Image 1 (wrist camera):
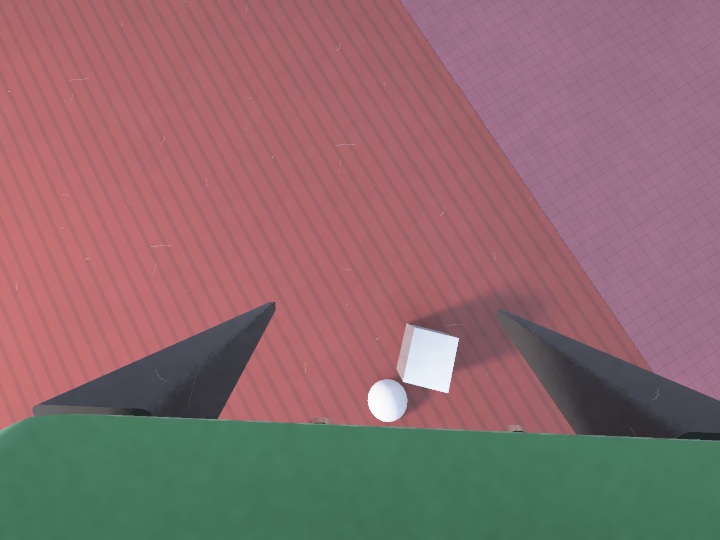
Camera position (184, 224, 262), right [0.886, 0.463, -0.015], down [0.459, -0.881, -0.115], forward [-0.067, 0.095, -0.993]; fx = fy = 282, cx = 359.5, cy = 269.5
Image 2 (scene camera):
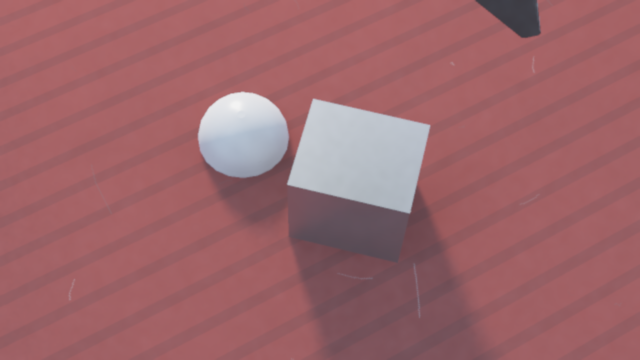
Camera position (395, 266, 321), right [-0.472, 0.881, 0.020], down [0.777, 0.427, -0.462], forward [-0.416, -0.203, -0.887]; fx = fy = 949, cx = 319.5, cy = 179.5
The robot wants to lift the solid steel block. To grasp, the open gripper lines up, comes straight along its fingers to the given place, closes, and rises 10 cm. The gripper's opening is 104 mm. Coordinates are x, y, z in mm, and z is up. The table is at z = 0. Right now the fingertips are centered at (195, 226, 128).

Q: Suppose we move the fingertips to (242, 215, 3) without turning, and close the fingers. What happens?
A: It's held firmly, and lifts cleanly.

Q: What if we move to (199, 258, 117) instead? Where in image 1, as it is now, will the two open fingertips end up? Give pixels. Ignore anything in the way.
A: (318, 255) and (519, 261)

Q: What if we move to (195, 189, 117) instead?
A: (245, 371) and (455, 379)

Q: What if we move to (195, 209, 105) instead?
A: (273, 332) and (463, 339)

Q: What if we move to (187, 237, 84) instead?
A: (295, 284) and (459, 289)
